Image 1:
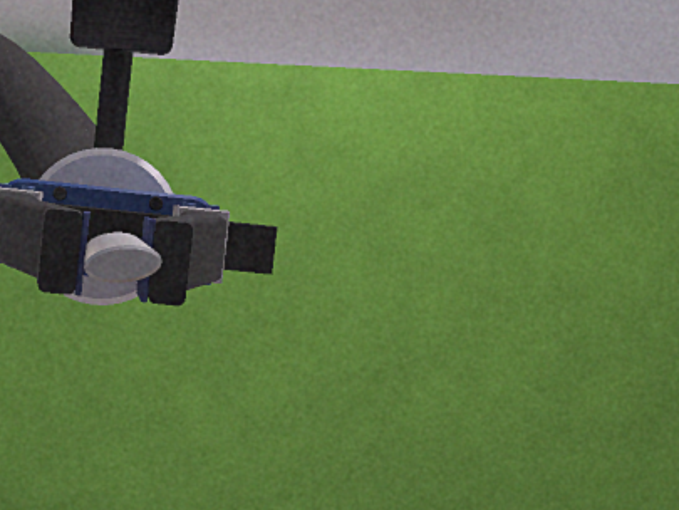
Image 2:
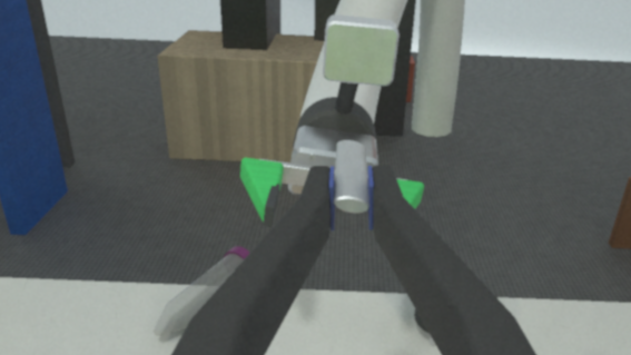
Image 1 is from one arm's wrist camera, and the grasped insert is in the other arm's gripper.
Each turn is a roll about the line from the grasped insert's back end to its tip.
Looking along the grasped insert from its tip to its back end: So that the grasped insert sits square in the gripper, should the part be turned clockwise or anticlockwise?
clockwise
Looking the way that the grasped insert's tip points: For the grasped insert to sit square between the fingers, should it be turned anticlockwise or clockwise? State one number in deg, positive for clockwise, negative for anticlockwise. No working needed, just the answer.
-11.4
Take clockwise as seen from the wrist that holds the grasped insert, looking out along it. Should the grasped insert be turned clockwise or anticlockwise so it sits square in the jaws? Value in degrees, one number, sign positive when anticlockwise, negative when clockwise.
11.4
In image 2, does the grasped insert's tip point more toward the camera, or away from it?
away
